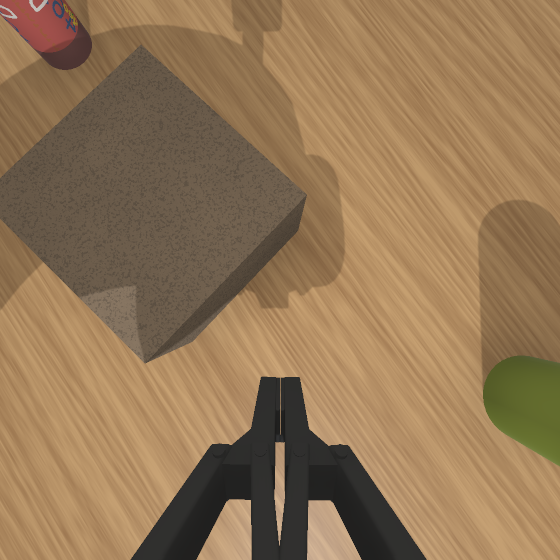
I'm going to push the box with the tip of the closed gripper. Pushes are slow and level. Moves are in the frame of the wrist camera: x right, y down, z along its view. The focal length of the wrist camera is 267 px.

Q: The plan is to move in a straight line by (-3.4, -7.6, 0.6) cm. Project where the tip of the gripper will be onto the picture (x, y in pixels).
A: (216, 246)

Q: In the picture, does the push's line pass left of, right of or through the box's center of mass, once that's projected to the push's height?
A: Right of it

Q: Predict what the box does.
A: It slides, and turns counterclockwise by about 10° (seen from above).
